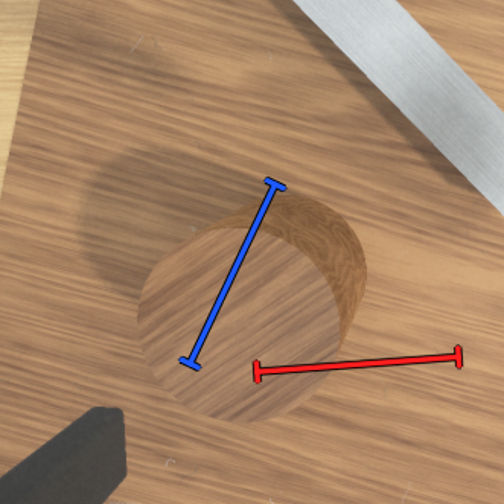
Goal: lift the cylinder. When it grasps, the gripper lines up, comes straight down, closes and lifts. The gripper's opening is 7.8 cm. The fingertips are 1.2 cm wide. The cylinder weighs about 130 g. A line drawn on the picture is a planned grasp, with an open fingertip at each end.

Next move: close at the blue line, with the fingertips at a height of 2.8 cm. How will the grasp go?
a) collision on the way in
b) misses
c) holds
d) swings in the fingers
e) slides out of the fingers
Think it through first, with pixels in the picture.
Open fingertips: [189, 363] and [275, 184]
Way in: clear.
The fingers overlap it by 3.7 cm from their tips.
Width at the pads: 6.1 cm
Once gripped, the pads press on it about 20° from head-on.
Weight: about 130 g
Center of mass: [266, 296], 1.6 cm horizontally from the middle of where it's gripped
The pads can hold that.
Answer: c
